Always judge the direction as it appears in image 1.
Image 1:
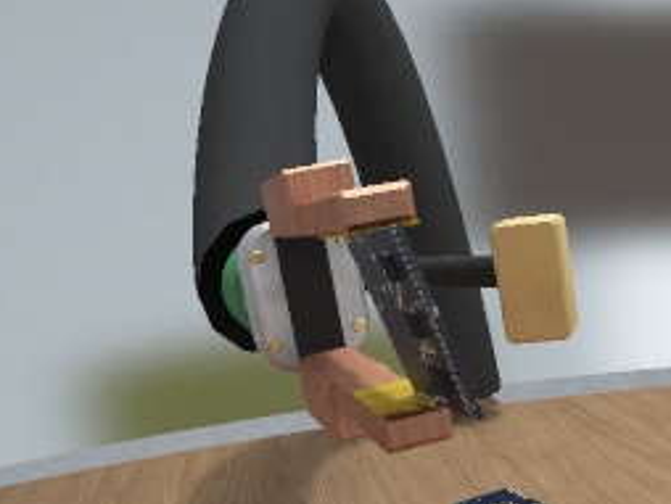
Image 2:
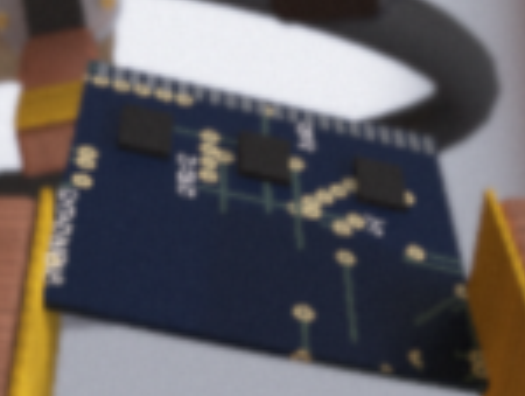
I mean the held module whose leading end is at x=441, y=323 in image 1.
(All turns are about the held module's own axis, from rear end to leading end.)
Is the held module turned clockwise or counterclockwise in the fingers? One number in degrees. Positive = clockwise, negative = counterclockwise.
-14
